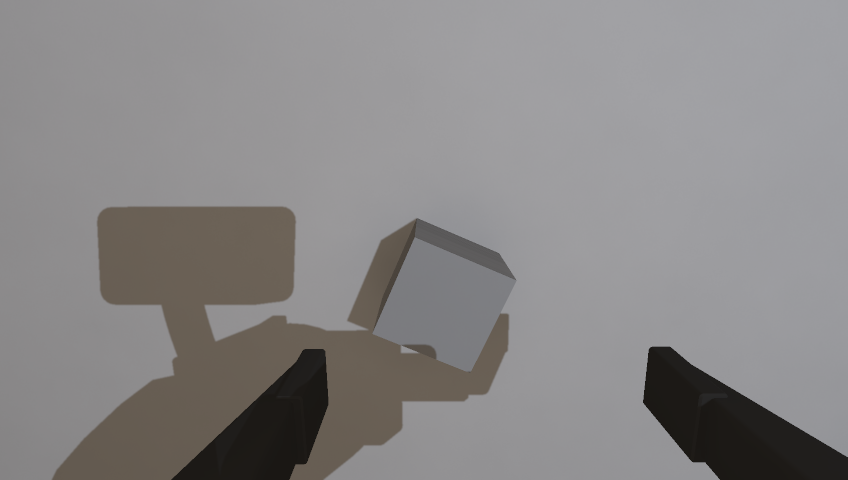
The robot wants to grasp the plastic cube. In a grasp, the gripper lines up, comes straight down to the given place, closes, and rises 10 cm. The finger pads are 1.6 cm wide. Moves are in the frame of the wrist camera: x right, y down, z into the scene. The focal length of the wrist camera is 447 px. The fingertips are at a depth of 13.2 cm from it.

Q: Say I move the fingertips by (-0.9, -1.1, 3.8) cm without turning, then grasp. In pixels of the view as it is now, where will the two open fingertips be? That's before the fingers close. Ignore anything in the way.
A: (325, 317) and (571, 315)

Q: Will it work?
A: No
